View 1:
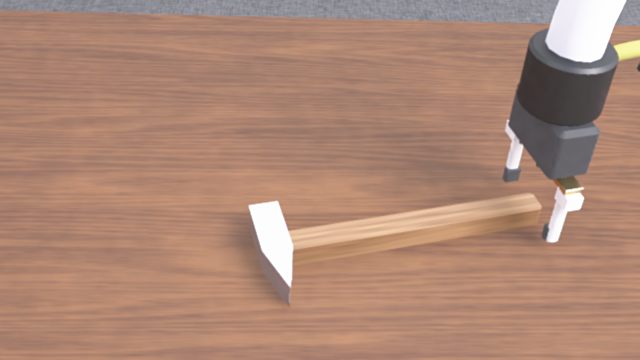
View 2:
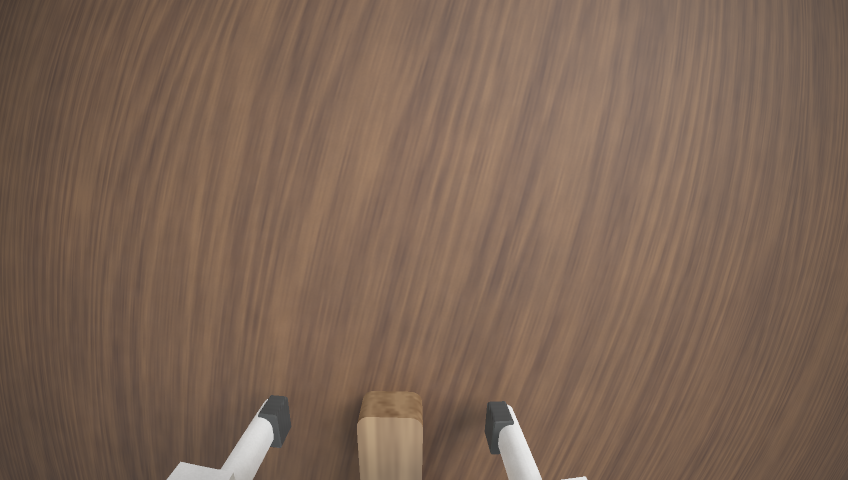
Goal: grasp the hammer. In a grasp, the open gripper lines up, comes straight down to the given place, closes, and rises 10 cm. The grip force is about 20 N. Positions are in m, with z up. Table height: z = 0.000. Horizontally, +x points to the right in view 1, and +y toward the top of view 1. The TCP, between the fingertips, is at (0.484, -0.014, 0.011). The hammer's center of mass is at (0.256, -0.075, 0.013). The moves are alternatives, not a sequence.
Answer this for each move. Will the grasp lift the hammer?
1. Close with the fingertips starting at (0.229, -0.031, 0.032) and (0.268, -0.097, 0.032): No
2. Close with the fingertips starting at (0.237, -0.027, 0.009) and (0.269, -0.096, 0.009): Yes
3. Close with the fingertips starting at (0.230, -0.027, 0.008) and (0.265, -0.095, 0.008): Yes
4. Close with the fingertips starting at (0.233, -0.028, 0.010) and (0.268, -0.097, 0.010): Yes
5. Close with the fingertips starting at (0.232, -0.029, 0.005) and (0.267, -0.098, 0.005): Yes
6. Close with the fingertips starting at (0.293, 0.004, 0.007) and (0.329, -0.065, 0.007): No
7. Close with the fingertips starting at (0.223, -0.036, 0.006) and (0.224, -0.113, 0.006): No
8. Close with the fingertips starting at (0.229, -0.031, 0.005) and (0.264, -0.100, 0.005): Yes
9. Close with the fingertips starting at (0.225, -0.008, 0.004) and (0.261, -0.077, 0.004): No
